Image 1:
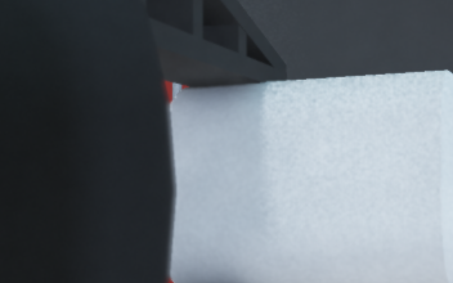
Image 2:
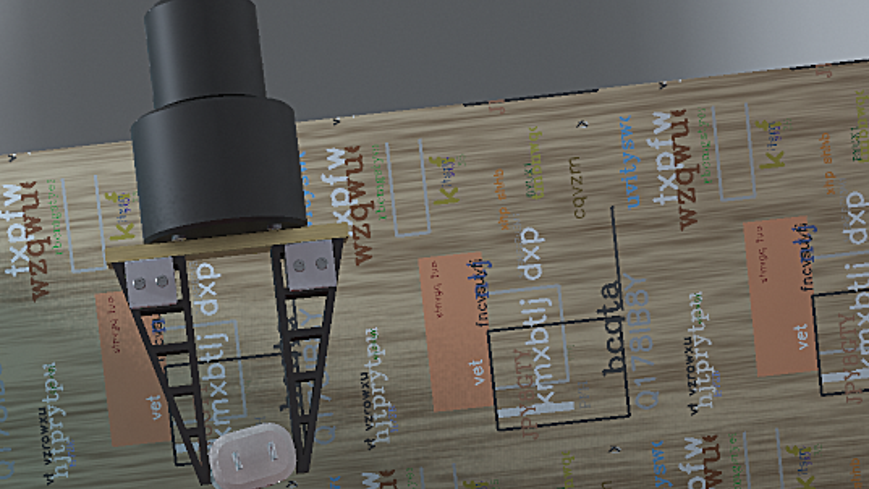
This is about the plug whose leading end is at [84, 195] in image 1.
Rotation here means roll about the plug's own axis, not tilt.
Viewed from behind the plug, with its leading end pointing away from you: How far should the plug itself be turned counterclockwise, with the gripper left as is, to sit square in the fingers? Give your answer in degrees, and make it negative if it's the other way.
+9.0

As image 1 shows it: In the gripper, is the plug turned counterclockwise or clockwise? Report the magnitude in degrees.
Clockwise, 9.0°

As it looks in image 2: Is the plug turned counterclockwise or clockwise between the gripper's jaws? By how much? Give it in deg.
Counterclockwise, 9.0°

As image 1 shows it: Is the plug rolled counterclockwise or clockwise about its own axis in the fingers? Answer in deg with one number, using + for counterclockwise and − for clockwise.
-9.0

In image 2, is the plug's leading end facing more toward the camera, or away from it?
Toward
